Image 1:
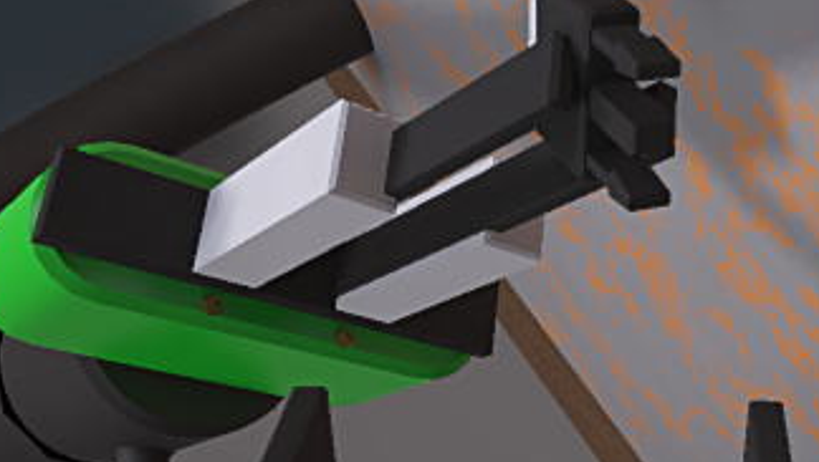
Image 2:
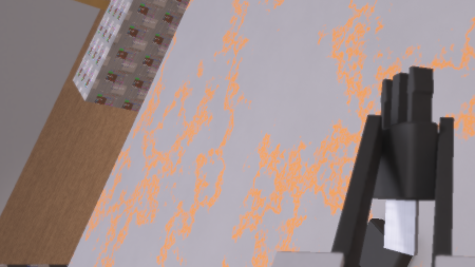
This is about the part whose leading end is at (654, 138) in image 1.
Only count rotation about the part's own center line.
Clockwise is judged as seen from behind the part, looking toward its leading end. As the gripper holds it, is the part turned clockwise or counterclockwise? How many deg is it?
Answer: clockwise, 29 deg
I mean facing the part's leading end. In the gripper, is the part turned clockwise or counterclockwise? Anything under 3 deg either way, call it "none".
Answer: counterclockwise
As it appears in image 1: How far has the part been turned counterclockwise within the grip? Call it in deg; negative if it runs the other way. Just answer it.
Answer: 29
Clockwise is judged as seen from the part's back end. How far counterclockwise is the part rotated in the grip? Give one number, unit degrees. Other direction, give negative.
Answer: -29
